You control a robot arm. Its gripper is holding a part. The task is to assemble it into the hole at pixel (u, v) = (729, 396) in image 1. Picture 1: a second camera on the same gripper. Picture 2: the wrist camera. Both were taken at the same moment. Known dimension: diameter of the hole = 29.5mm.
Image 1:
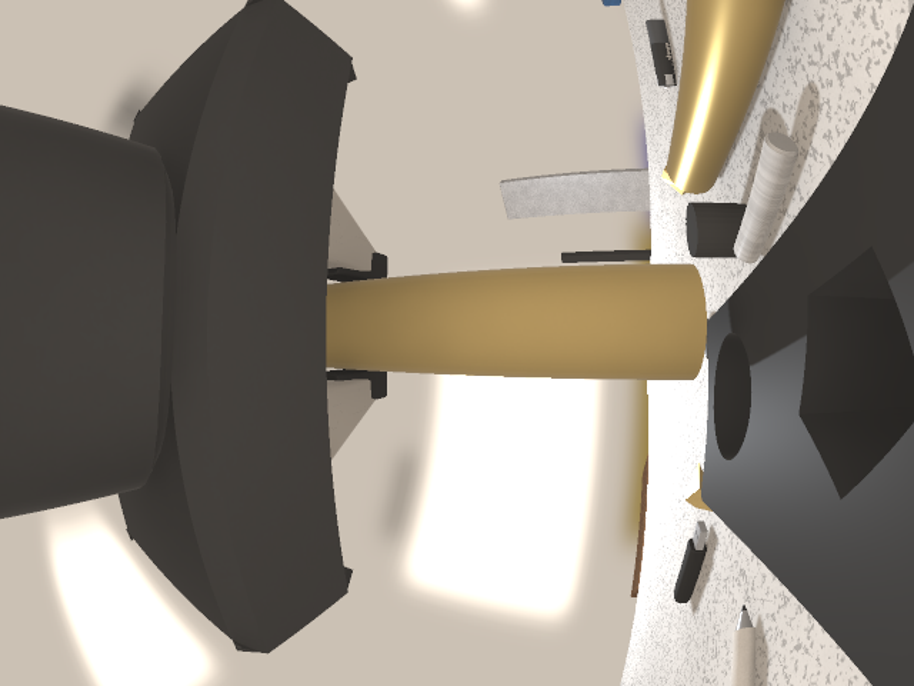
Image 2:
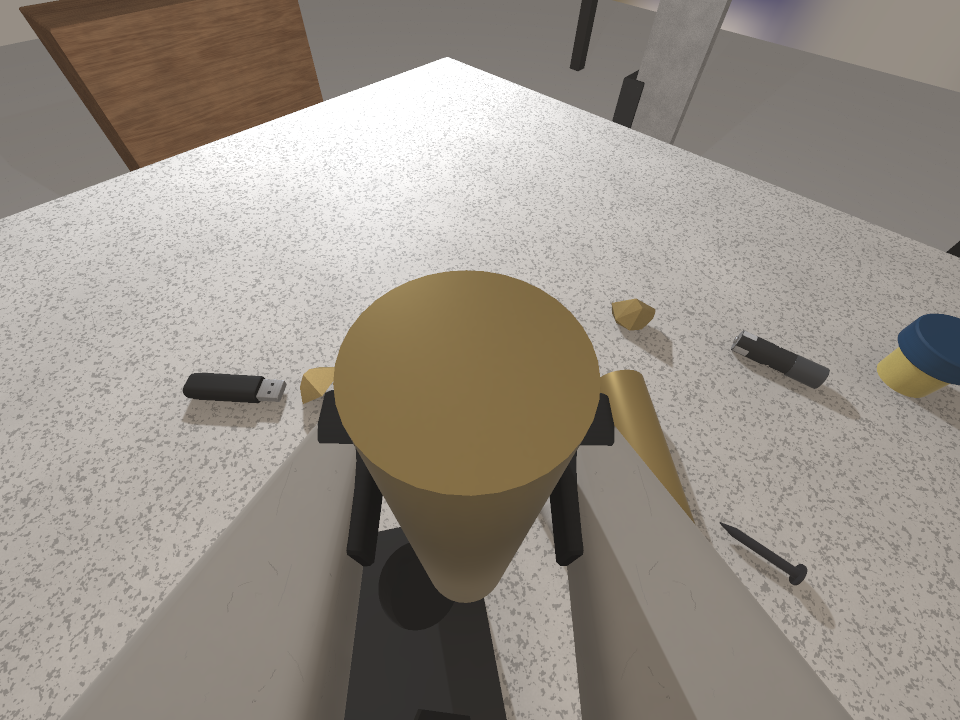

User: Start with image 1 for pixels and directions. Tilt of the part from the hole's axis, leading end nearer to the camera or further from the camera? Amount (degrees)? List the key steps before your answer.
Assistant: Leading end at [691, 322]
50 mm back along its center line: [500, 323]
If it were straight, that would be at [501, 322]
The difference has a component of 1.6 px nearer to the camera
At about 1.18 px/mm, that's 1.6 / 1.18 = 1.4 mm
Its back end leans asin(1.4 / 50) = 2° that way, so its leading end points further from the camera
Answer: Further, 2°
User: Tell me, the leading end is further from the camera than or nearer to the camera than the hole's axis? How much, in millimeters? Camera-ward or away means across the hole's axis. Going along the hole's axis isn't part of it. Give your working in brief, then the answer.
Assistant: Leading end at [691, 322], hole at [729, 396]
Gap along the axis ≈ 8.7 mm
Pushed straight in, it lands at [723, 322]
Its miss has a component of 7.1 px further from the camera
Scale that way ≈ 1.19 px/mm
Offset = 7.1 / 1.19 = 6.0 mm
Answer: Further, 6.0 mm
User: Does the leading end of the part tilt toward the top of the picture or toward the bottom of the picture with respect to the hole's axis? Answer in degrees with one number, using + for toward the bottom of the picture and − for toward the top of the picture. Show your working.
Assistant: Leading end at [691, 322]
50 mm back along its center line: [500, 323]
If it were straight, that would be at [501, 322]
The difference has a component of 0.6 px toward the bottom of the picture
At about 3.74 px/mm, that's 0.6 / 3.74 = 0.2 mm
Its back end leans asin(0.2 / 50) = 0° that way
Answer: 0
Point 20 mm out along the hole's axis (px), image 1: [650, 396]
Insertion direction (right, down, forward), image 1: [0.92, 0.00, -0.40]
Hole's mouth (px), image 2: [418, 582]
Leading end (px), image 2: [465, 557]
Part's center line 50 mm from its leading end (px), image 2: [466, 526]
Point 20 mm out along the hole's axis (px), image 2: [413, 574]
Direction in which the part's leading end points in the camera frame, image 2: [-0.03, 0.56, 0.83]
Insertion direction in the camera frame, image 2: [-0.03, 0.59, 0.81]
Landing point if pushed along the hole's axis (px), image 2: [465, 562]
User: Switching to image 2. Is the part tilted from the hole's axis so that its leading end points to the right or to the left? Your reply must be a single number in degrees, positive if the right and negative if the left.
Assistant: 0
